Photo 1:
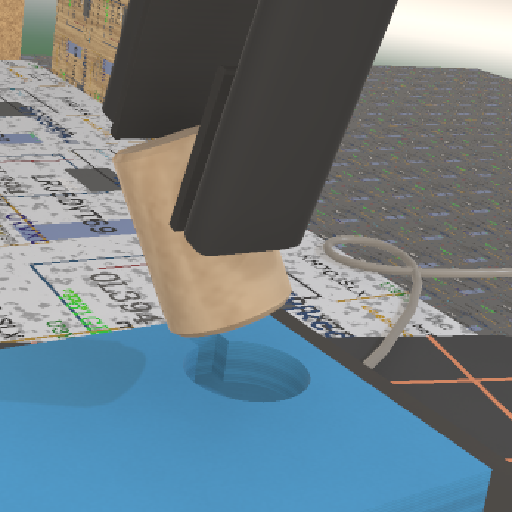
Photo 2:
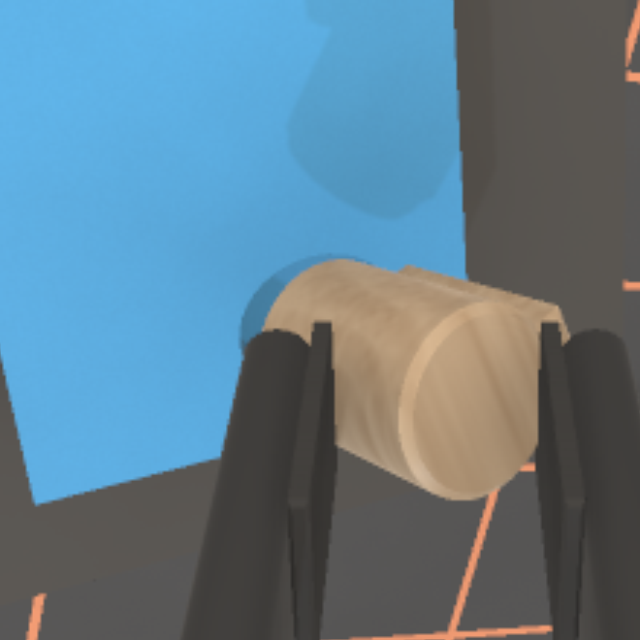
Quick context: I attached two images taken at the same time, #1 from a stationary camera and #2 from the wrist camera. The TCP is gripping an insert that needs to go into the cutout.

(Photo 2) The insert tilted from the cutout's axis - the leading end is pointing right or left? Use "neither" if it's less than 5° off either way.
Left
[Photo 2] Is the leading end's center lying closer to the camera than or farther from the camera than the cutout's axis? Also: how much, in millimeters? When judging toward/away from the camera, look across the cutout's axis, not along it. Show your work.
Photo 2: leading end at (328, 342), cutout at (320, 325)
Photo 1: leading end at (232, 314), cutout at (246, 369)
Let g be the gap along the axis, d the offset away from photo 2's camera, and s the offset to the right in photo 2
s ≈ 0.1 mm
In photo 2 it looks 2.6 mm out along the axis: 0.6 g + 0.8 d = 2.6
In photo 1 it looks 9.5 mm out along the axis: 0.9 g + 0.35 d + 0.27 s = 9.5
Solving: g = 13.1 mm, d = -6.6 mm
Answer: Closer, 6.6 mm
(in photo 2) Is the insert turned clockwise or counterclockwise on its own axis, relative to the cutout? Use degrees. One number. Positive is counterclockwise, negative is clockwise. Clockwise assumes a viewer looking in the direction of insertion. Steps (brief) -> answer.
Across its leading end, its midline runs from (258, 396) to (394, 292)
Matched to the cutout, that would run from (251, 377) to (399, 310)
So it's rolled about 13° counterclockwise
Answer: 13
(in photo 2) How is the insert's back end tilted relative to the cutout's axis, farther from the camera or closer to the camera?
Closer
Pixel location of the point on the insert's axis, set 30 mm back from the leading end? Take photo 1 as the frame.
(182, 159)
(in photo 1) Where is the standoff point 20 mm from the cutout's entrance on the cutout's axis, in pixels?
(260, 272)
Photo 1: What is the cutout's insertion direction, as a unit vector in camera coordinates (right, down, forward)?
[-0.13, 0.96, 0.26]
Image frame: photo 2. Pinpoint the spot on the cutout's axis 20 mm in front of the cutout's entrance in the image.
(355, 406)
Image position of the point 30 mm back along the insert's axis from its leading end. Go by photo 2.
(462, 394)
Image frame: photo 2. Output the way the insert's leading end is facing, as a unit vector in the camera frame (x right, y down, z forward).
[-0.61, -0.04, 0.80]
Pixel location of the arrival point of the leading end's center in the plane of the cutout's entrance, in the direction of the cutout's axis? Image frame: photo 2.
(306, 291)
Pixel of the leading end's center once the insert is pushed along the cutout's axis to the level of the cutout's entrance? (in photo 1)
(223, 378)
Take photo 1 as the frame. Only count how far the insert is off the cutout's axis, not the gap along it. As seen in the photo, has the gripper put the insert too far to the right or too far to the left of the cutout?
It has put it too far to the left.
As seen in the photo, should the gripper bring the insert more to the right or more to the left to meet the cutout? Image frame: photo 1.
It should bring it more to the right.
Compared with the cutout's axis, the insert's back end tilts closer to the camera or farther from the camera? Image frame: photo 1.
Farther
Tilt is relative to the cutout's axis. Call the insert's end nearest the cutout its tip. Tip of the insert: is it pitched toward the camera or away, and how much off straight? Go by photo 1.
Toward, 7°
